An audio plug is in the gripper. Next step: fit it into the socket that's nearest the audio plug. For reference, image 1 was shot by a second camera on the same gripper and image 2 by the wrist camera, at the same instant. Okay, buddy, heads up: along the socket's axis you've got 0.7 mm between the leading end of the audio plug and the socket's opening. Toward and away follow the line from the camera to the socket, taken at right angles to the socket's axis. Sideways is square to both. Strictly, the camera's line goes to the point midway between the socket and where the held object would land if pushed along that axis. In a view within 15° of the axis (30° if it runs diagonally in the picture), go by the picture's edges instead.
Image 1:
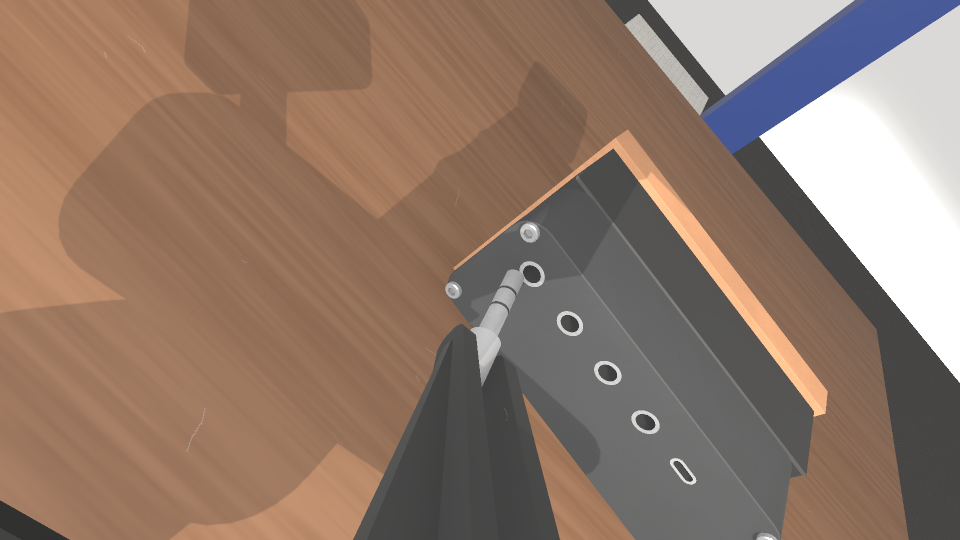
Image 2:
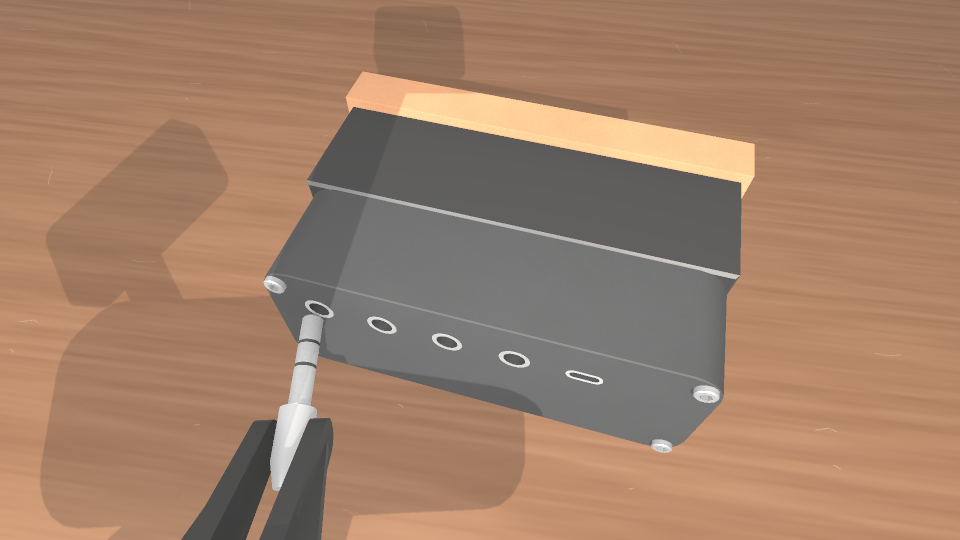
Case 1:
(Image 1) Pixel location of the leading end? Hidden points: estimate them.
x=516, y=274
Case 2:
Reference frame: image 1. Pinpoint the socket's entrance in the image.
x=531, y=274
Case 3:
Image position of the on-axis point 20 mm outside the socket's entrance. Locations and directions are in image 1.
x=502, y=301
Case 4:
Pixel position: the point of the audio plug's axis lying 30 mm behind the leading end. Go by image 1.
x=484, y=339
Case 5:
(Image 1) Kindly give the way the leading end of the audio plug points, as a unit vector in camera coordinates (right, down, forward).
[0.36, -0.64, 0.68]
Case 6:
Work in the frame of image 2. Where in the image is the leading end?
x=313, y=317
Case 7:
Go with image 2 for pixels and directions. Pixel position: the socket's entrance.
x=319, y=309
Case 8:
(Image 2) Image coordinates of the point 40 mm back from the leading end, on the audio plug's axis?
x=292, y=444
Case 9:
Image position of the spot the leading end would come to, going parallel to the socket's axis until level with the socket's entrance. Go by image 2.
x=314, y=315
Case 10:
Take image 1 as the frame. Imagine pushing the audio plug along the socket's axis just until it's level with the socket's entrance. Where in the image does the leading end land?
x=517, y=273
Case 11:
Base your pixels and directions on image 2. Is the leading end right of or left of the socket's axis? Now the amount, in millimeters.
Left, 0.5 mm
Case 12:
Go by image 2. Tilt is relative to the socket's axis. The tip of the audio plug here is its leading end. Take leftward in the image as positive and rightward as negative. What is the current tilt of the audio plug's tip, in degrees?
16°
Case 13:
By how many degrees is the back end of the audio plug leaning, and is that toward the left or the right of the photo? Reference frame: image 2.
16°, toward the right.
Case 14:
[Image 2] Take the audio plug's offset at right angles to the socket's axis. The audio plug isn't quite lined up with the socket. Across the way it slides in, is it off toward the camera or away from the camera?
away
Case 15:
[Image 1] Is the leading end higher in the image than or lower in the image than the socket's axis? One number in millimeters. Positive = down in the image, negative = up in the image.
-3.4
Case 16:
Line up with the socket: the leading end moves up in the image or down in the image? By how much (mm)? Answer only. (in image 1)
Down, 3.4 mm
